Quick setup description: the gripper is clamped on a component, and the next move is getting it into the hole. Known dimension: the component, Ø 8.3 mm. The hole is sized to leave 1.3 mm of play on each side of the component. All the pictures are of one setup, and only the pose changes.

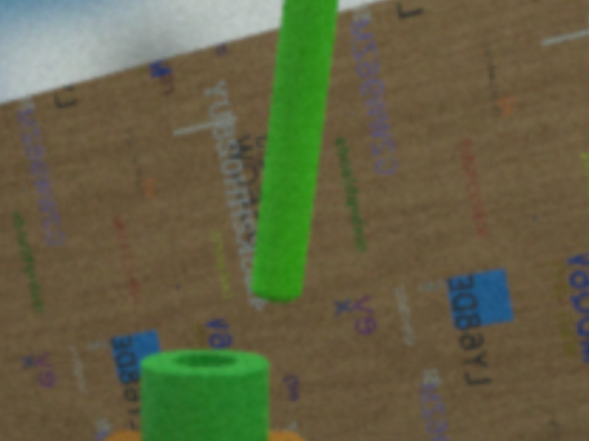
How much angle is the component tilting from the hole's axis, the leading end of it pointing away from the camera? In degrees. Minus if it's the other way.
+7

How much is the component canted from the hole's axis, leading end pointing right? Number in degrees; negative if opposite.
-6

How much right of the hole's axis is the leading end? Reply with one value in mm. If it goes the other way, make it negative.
+11
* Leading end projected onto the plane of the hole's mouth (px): (274, 356)

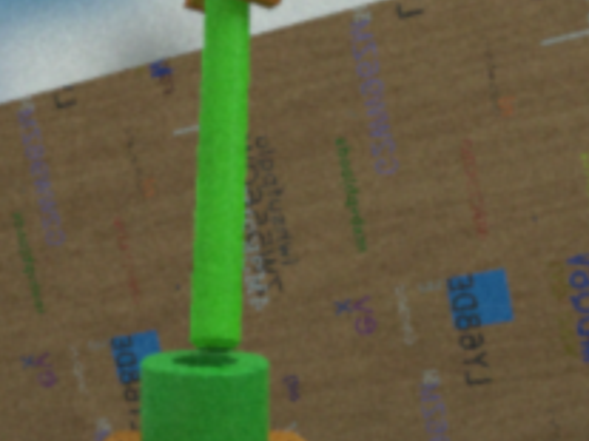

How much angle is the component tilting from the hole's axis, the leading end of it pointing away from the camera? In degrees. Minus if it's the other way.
-21

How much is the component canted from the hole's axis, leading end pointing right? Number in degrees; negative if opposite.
-2

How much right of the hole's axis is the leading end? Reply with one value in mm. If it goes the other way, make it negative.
+2
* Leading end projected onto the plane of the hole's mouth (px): (214, 356)

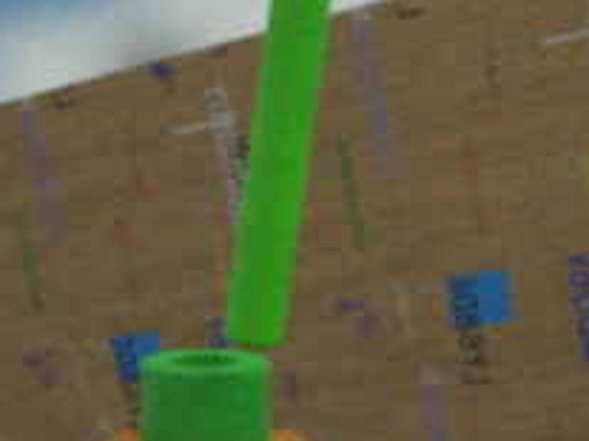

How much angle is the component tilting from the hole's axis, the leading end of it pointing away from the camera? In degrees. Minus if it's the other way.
+2

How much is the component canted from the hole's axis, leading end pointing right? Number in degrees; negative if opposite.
-7

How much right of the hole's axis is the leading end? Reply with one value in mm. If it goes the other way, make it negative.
+7
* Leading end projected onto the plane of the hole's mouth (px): (251, 376)

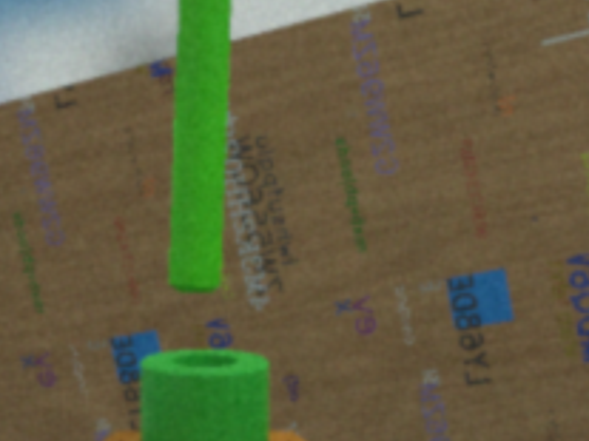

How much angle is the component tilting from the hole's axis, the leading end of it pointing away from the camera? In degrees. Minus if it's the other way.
0

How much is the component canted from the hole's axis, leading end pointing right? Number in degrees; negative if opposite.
-2

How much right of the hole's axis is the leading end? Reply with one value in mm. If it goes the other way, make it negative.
-2
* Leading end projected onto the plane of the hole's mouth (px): (194, 357)

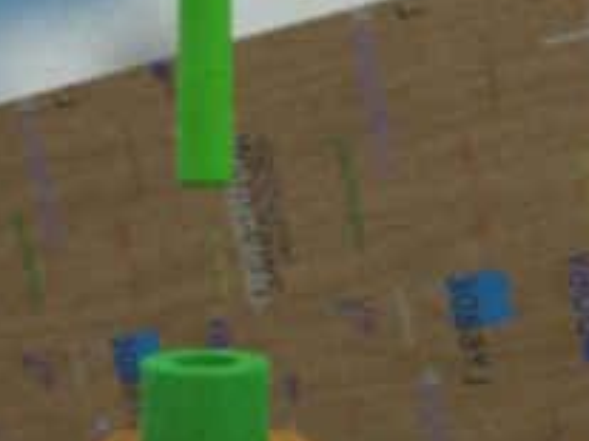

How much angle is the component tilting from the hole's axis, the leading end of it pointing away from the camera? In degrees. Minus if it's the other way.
0

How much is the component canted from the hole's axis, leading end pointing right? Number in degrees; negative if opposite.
0

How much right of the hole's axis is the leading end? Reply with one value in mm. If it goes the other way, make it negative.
0
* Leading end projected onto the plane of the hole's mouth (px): (204, 360)
